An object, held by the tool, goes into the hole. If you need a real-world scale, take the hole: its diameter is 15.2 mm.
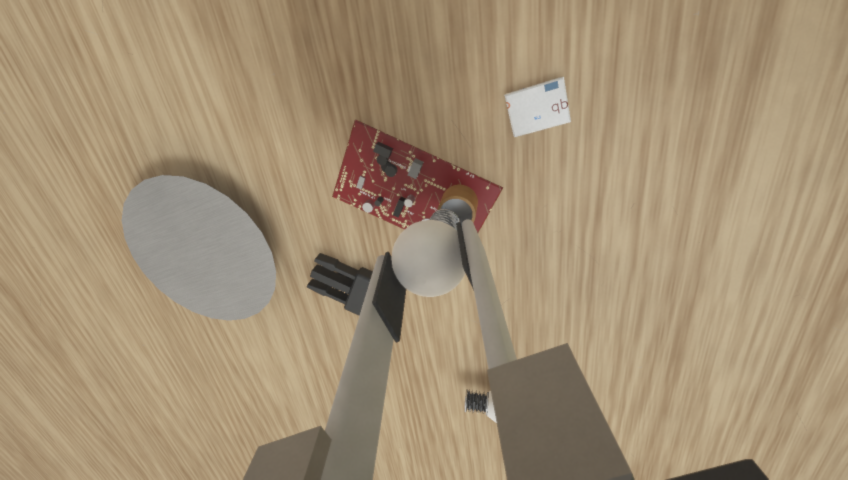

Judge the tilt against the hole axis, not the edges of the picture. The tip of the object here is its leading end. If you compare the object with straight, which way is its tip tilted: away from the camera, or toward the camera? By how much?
Toward the camera, 2 degrees
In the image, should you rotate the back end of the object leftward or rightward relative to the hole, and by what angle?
Rightward, 2°
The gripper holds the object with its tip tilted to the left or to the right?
The tip is tilted to the right.
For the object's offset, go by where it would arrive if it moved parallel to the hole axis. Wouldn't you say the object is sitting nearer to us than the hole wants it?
No
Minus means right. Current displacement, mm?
3.6 mm
